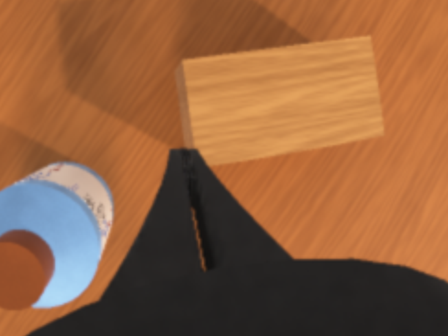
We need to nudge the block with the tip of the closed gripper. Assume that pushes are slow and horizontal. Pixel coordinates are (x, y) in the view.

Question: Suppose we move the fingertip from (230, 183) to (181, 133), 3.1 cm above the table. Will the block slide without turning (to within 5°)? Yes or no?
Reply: No
